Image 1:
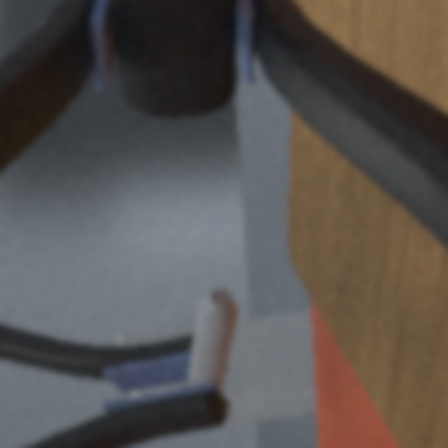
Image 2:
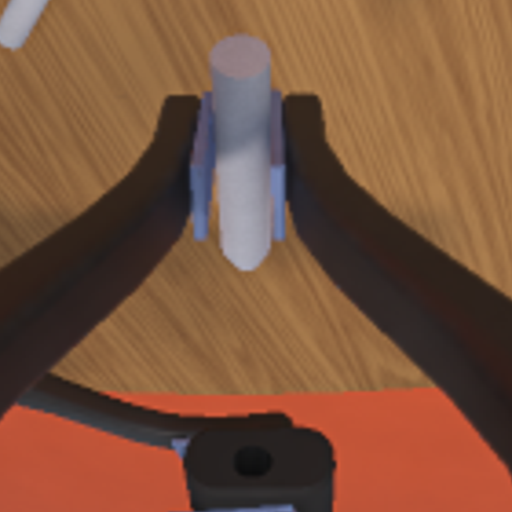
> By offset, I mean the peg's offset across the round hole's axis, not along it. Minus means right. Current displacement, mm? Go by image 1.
-5.7 mm
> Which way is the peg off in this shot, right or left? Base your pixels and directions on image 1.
It's off to the right.
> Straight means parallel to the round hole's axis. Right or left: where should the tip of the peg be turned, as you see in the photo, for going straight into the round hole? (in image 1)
left
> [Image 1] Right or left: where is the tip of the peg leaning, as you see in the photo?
right
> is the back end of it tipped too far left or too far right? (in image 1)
left
